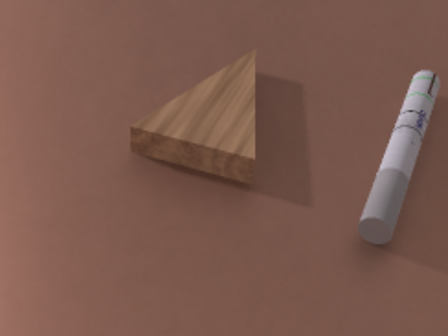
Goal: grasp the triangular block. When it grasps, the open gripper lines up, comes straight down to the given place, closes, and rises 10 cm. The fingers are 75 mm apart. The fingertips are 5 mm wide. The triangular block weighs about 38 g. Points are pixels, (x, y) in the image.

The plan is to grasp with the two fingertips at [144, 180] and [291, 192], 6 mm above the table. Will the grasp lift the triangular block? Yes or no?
No
